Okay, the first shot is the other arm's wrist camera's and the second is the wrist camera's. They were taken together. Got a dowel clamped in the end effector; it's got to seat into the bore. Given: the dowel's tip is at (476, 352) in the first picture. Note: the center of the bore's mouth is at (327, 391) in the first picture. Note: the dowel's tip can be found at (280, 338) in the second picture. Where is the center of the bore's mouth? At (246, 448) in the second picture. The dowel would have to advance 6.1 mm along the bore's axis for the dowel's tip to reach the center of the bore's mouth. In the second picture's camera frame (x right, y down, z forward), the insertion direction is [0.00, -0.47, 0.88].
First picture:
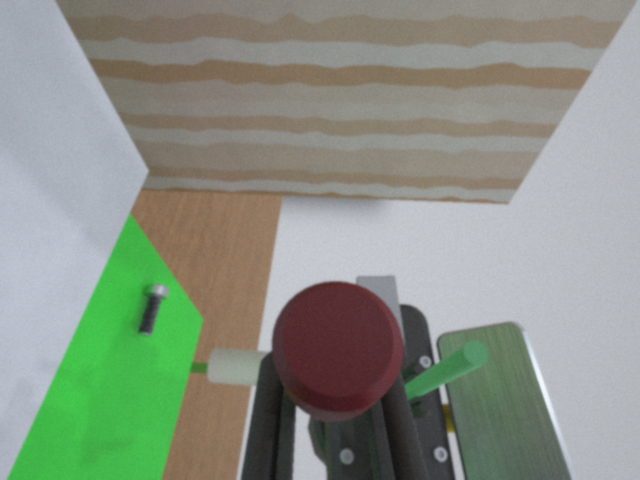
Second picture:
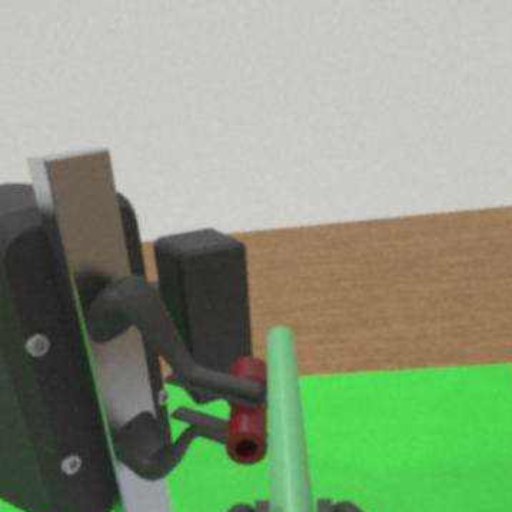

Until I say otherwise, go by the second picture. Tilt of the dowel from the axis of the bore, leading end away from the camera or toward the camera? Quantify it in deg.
toward, 1°

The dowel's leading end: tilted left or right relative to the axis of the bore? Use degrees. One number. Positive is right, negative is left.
0

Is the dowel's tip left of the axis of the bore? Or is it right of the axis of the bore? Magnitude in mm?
right, 6.1 mm

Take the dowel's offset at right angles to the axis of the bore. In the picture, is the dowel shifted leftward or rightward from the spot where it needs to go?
It's shifted rightward.

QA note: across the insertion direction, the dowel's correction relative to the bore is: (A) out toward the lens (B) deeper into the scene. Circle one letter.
B

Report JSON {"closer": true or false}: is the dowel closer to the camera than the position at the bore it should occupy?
{"closer": true}
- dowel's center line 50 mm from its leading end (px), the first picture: (408, 392)
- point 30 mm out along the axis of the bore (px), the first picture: (323, 411)
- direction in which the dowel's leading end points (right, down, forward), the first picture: [0.02, -0.49, -0.87]
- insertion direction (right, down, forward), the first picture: [0.00, -0.50, -0.87]
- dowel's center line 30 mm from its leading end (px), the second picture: (288, 453)
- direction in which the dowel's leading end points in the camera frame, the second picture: [-0.01, -0.49, 0.87]
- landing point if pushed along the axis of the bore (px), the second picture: (279, 323)
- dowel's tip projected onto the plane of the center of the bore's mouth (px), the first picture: (489, 344)
